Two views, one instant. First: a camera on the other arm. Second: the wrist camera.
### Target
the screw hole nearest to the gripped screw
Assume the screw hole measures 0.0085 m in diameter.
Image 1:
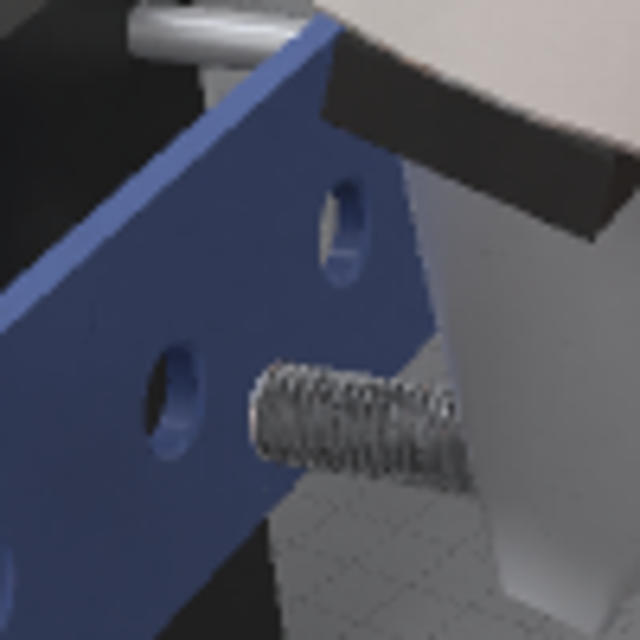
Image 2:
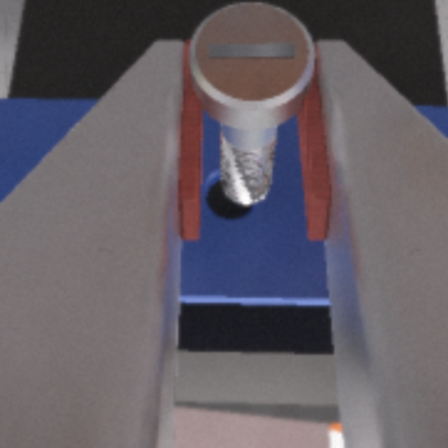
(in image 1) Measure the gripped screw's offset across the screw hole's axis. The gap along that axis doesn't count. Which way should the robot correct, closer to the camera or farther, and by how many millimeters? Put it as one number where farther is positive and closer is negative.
+3 mm

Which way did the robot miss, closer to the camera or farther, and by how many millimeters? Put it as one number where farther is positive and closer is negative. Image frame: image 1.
-3 mm

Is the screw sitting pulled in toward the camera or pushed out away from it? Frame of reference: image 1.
Pulled in toward the camera, 3 mm.
